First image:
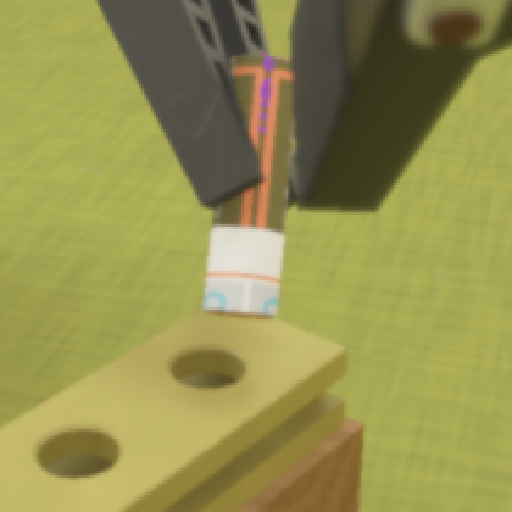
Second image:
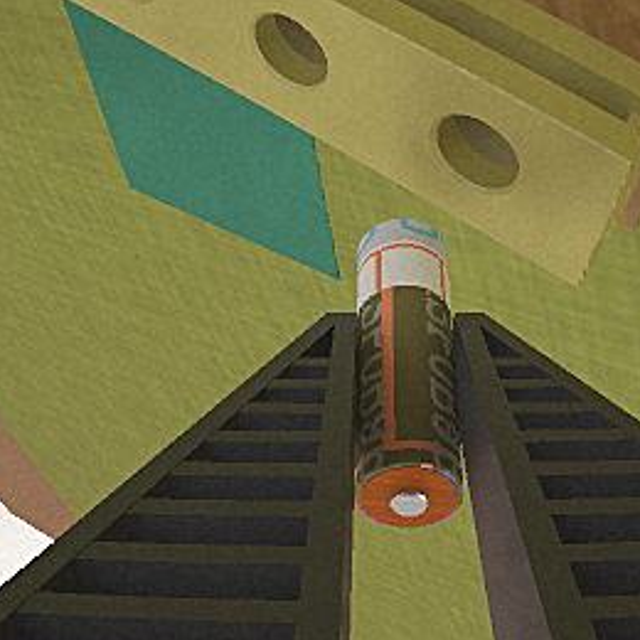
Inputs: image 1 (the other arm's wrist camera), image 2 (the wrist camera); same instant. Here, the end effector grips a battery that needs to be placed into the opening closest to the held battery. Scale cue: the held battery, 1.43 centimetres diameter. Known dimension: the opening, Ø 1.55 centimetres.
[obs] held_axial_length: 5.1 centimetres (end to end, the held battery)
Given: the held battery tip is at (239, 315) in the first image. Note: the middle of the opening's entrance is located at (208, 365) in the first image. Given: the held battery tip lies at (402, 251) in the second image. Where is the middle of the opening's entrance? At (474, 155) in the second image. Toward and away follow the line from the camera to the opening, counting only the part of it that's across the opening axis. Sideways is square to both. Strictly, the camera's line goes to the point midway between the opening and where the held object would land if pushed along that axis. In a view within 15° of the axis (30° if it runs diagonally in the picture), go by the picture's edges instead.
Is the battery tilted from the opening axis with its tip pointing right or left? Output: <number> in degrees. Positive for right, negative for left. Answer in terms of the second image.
-24

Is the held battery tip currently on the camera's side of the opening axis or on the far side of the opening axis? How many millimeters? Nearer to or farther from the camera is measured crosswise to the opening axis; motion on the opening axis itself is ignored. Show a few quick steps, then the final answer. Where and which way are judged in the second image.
The second image: tip at (402, 251), opening at (474, 155)
The first image: tip at (239, 315), opening at (208, 365)
Let g be the gap along the axis, d the offset away from the second image's camera, and s the offset to the right in the second image
s ≈ 0.3 mm
In the second image it looks 19.4 mm out along the axis: 0.79 g + 0.61 d = 19.4
In the first image it looks 9.7 mm out along the axis: 0.84 g - 0.44 d + 0.31 s = 9.7
Solving: g = 16.7 mm, d = 10.1 mm
Answer: far side, 10.1 mm

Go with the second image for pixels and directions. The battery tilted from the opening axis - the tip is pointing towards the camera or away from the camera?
away

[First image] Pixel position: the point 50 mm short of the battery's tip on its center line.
(263, 64)

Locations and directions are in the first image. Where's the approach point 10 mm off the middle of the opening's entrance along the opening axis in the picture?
(207, 323)

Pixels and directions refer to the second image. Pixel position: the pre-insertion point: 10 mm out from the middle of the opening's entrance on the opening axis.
(443, 195)

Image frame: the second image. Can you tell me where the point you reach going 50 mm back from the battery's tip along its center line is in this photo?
(409, 498)

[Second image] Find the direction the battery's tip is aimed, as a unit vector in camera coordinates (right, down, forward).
[0.00, -0.67, 0.74]

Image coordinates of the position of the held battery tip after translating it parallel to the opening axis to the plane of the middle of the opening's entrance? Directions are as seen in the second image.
(453, 185)

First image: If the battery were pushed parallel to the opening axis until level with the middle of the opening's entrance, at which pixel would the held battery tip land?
(239, 387)

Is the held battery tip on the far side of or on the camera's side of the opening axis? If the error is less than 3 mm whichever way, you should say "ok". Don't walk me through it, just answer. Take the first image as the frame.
camera's side

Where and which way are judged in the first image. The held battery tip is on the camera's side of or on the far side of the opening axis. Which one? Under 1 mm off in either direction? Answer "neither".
camera's side
